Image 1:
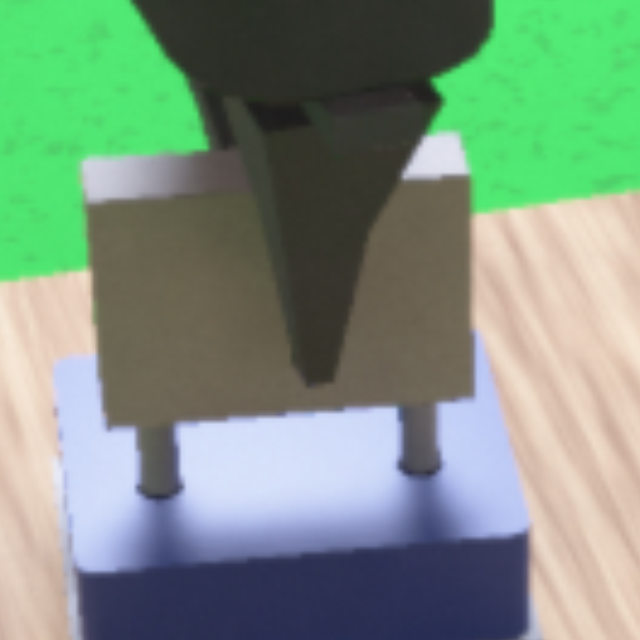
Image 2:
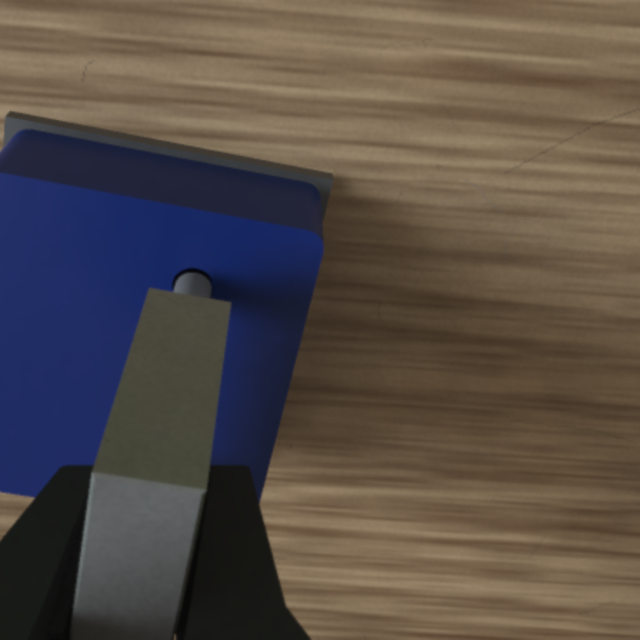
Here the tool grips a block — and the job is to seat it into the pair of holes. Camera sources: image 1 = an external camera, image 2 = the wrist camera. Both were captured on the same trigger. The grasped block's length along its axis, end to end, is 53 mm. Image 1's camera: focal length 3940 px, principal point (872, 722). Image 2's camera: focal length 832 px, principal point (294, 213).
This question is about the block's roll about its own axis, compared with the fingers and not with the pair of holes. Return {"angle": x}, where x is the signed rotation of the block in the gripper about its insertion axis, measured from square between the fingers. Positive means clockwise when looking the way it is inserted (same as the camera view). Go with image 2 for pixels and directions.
{"angle": 12}
